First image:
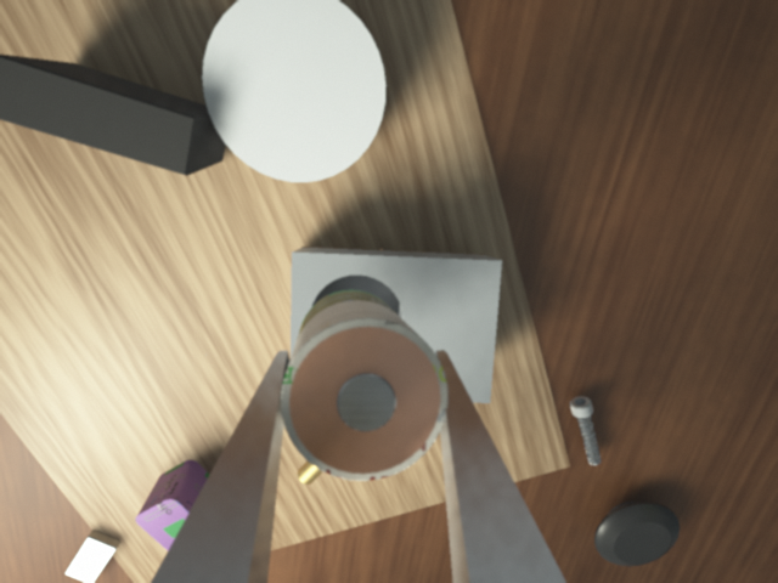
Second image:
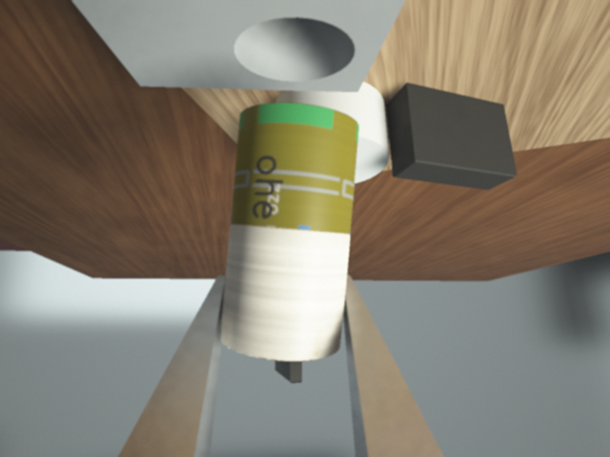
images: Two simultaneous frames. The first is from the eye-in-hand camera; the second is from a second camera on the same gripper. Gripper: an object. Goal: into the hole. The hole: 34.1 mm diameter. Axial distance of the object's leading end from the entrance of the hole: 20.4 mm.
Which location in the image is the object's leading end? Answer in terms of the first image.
[350, 340]
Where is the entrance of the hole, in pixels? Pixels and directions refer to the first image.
[356, 321]
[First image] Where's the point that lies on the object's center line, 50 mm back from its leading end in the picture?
[362, 385]
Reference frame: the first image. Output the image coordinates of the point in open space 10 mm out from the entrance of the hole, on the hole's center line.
[355, 328]
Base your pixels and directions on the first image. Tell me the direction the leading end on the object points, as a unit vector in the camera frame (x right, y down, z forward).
[-0.12, -0.10, 0.99]
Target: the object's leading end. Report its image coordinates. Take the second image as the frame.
[299, 122]
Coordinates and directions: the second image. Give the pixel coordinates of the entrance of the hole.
[294, 54]
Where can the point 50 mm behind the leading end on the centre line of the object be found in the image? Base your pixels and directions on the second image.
[284, 301]
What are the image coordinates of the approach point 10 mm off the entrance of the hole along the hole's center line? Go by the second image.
[294, 88]
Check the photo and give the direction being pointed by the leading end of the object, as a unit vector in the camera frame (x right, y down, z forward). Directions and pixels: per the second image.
[0.09, -1.00, 0.00]
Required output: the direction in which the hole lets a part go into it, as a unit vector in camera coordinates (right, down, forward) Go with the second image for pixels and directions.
[0.00, -1.00, 0.06]
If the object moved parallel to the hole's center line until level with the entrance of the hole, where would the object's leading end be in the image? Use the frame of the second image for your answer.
[299, 51]
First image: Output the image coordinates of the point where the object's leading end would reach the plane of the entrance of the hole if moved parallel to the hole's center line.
[352, 326]
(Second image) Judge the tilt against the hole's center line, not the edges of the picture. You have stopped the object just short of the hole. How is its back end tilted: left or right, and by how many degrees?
Left, 5°
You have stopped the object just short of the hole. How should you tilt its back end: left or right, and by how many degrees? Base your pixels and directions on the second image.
Right, 5°
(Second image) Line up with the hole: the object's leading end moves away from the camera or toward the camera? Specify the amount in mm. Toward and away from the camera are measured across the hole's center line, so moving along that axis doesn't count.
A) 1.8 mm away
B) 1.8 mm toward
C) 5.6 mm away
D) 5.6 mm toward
A
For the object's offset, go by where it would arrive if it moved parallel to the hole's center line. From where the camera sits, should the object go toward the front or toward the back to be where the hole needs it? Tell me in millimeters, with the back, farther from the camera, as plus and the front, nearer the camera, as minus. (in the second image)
+1.8 mm
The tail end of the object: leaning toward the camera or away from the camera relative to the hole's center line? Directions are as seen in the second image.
away
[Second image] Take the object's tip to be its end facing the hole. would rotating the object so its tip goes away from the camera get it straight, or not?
yes
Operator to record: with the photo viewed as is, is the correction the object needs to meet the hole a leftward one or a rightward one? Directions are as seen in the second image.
Leftward
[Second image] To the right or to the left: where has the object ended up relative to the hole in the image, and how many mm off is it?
To the right, 1.4 mm
